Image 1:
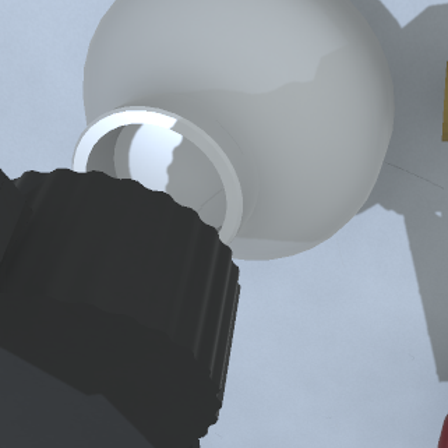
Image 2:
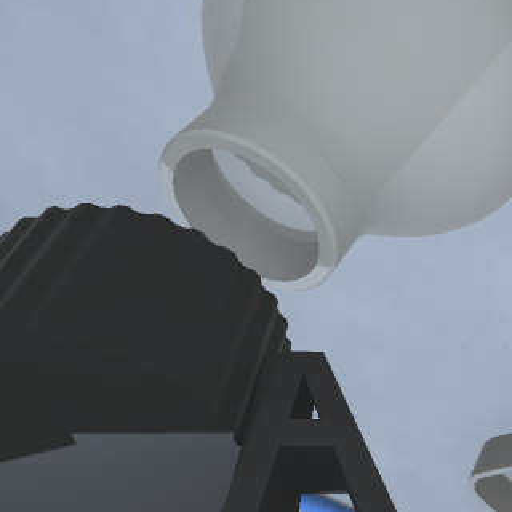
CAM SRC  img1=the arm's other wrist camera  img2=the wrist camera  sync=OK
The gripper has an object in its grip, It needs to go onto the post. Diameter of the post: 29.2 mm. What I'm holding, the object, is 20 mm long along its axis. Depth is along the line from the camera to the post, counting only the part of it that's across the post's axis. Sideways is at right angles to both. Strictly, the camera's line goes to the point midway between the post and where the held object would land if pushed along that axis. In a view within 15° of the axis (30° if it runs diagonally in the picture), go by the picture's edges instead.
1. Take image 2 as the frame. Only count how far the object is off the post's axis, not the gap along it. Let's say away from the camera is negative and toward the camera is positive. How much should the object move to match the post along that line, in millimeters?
-4.1 mm
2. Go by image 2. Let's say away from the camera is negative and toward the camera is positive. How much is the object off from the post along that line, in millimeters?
+4.1 mm
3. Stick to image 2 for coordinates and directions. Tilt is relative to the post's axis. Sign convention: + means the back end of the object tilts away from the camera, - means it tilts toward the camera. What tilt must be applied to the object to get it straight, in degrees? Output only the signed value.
+17
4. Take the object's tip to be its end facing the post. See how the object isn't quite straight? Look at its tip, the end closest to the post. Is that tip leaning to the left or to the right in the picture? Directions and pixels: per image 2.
Left
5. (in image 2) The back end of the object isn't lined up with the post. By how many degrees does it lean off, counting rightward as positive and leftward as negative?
+10°
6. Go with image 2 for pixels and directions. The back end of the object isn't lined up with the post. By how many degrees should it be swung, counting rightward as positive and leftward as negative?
-10°
